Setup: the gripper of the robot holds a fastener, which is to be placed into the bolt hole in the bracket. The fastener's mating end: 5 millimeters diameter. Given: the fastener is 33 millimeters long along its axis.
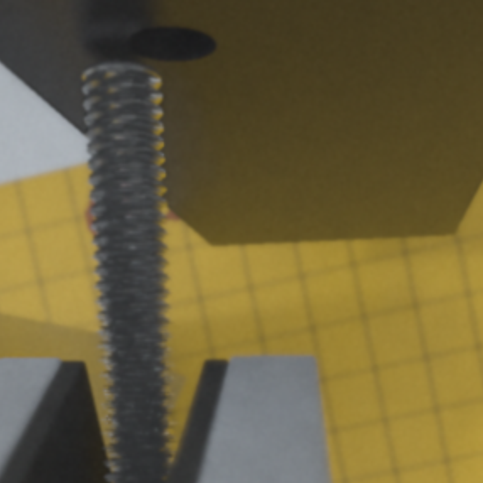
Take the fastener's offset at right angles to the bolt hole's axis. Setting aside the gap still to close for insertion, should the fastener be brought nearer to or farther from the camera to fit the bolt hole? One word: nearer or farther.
nearer
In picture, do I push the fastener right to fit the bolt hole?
Yes
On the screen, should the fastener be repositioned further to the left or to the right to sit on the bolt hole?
It should be repositioned further to the right.
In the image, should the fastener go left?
No
